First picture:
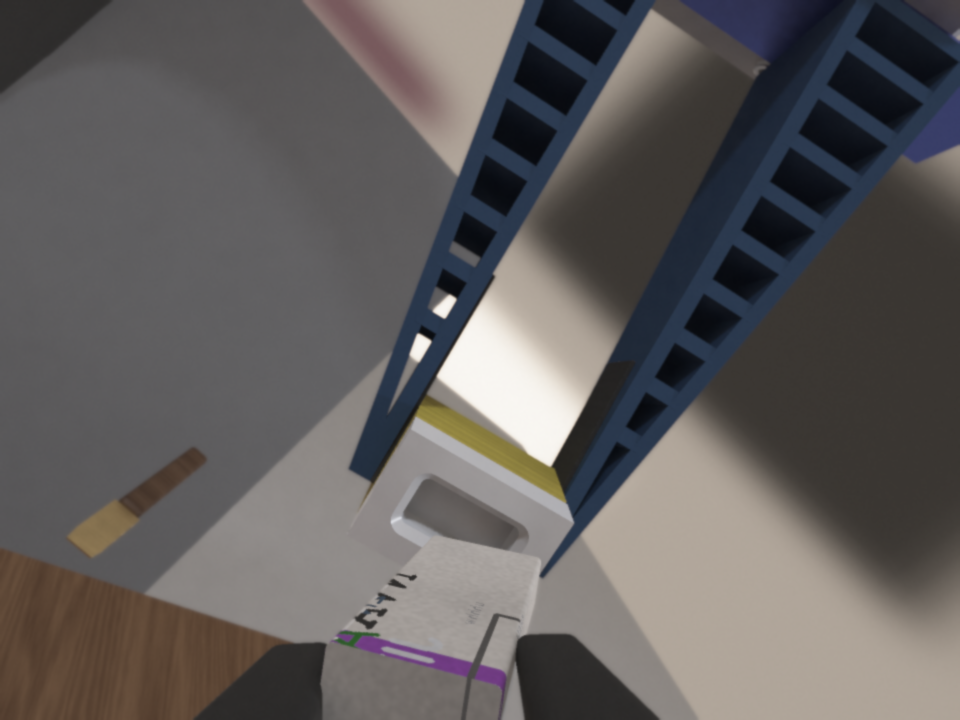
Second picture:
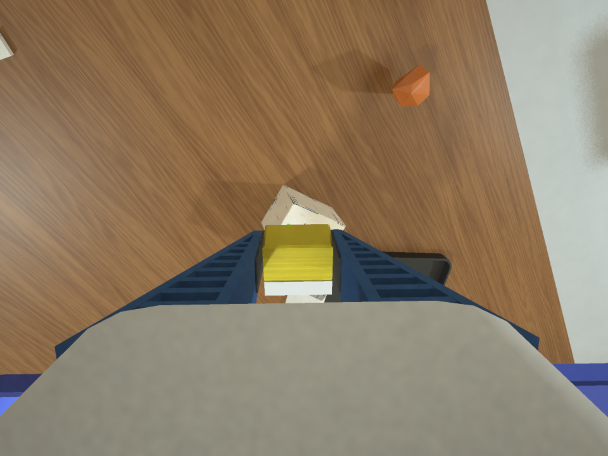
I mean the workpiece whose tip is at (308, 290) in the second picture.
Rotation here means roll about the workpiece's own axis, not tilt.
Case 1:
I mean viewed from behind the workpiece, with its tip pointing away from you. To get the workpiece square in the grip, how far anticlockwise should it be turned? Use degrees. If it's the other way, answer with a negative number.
9.6

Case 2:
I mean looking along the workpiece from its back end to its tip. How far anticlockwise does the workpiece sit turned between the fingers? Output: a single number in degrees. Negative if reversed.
-9.6

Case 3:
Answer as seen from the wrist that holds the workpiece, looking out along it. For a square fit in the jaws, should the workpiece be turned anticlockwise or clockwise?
Anticlockwise

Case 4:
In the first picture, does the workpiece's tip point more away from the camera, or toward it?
Away
